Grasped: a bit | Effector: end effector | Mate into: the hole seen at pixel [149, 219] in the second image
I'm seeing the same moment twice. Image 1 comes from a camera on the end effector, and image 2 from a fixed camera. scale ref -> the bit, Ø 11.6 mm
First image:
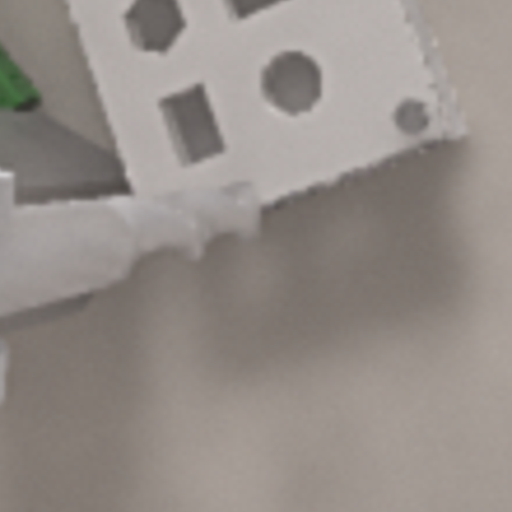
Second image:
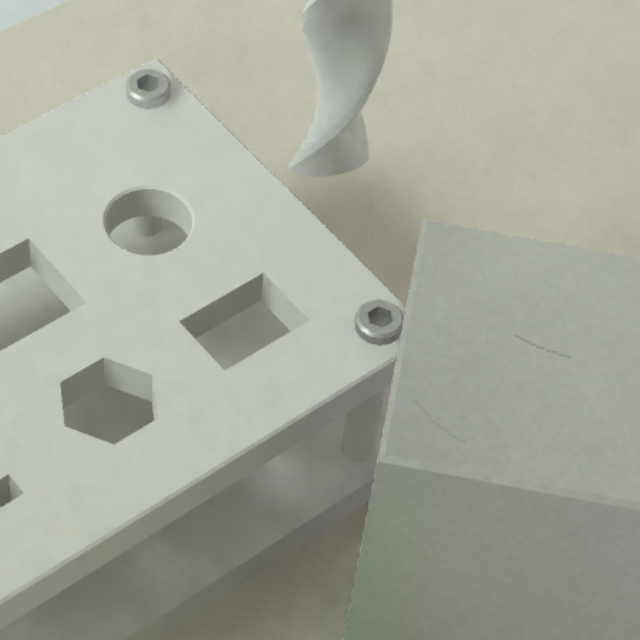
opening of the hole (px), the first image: (291, 84)
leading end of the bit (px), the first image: (247, 212)
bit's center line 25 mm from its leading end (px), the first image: (201, 222)
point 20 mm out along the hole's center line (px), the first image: (261, 78)
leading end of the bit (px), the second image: (329, 161)
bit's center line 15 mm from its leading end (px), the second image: (338, 83)
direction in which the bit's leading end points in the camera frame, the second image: [-0.06, 0.57, 0.82]
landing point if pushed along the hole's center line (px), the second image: (322, 215)
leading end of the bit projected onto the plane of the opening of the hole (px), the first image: (264, 209)

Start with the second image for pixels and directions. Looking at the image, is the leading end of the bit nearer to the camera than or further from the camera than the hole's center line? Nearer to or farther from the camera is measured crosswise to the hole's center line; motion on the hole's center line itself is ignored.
further

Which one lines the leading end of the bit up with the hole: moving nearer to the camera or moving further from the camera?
nearer

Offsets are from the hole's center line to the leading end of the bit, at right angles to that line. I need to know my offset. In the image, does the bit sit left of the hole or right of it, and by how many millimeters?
Right of it, 24.2 mm

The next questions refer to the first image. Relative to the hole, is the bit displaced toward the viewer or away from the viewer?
Away from the viewer
